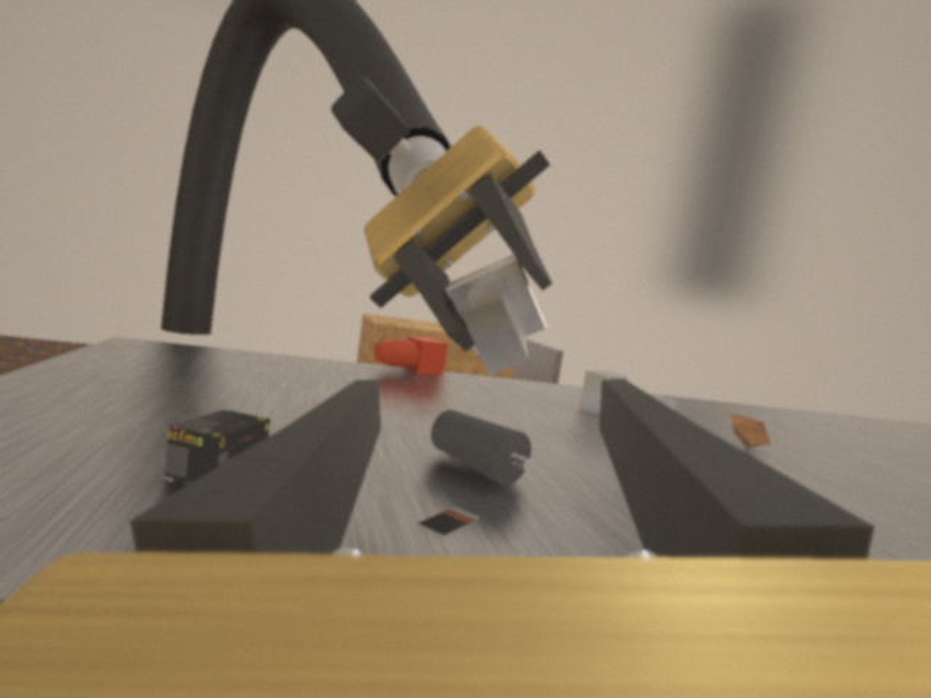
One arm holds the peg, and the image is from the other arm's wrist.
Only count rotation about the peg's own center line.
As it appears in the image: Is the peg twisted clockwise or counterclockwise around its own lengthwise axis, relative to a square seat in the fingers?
clockwise

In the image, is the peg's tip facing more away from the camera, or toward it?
toward
